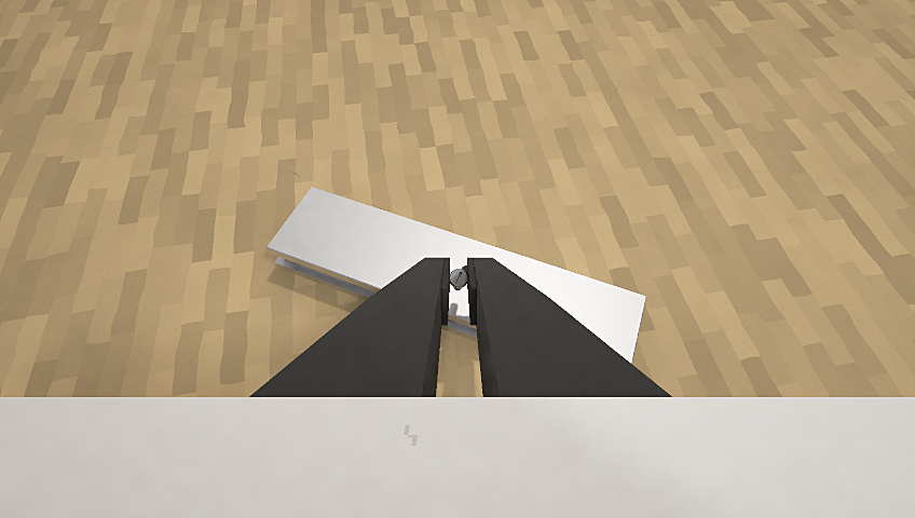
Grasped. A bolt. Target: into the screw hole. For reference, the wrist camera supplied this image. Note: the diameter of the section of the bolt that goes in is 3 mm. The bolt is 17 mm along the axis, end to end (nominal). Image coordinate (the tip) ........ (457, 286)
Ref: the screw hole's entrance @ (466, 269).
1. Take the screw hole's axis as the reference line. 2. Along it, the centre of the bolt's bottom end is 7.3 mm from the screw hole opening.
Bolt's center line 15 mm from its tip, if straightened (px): (457, 261)
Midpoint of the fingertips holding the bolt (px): (458, 272)
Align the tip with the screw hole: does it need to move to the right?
Yes
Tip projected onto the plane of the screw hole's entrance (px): (457, 296)
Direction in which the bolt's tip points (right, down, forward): [-0.02, 0.20, 0.98]
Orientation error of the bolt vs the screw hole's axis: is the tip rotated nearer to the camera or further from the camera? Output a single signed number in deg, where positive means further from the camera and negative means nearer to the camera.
21.2
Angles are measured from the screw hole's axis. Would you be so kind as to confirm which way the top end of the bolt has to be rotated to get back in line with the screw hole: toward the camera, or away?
Away
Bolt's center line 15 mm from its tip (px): (458, 279)
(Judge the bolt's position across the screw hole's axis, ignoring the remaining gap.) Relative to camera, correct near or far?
Far
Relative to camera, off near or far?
Near
